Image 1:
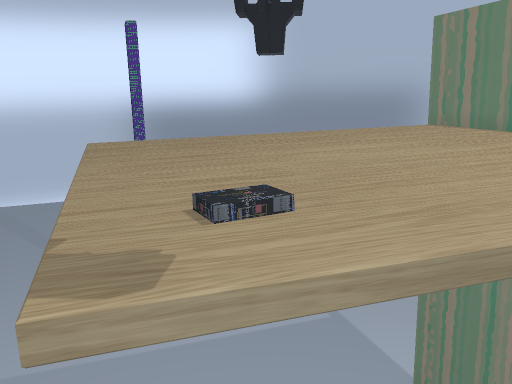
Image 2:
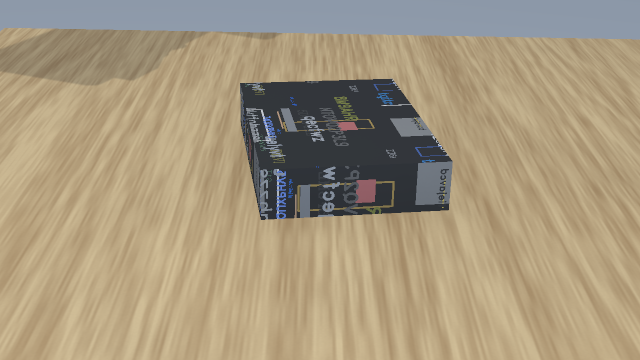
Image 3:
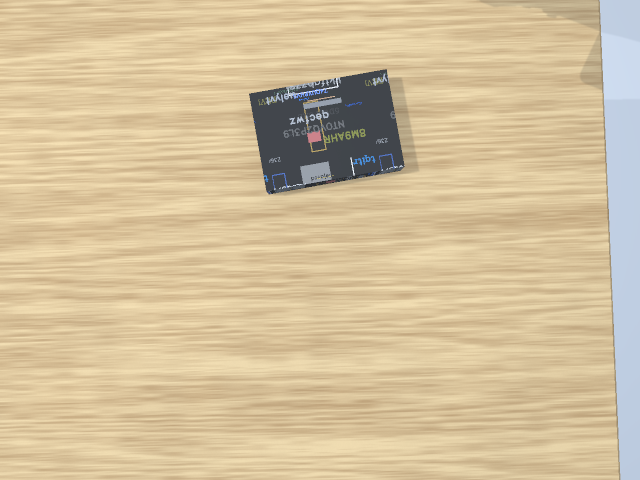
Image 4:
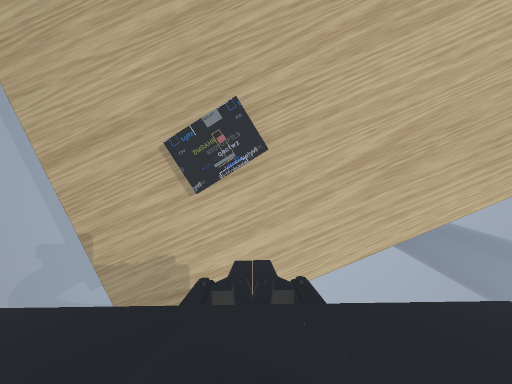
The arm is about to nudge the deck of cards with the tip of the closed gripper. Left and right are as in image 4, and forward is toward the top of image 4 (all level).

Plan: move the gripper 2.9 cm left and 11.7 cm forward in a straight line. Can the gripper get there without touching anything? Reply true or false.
true
